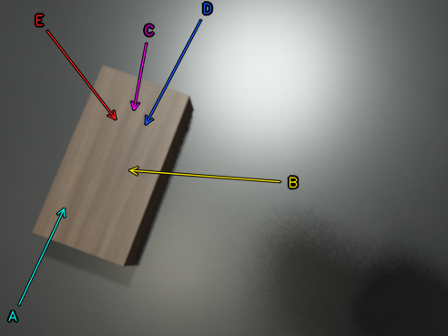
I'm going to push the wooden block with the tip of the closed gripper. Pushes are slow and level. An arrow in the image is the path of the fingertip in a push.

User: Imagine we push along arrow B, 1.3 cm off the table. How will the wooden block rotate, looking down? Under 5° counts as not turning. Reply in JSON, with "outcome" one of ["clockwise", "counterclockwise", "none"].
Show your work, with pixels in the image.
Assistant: The push goes from (279, 181) to (130, 170).
In the image, it goes mostly left.
The center of mass is at (118, 166).
The push's line passes through the center of mass.
Pushing left, through the center of mass, slides it with almost no turn.
Answer: {"outcome": "none"}
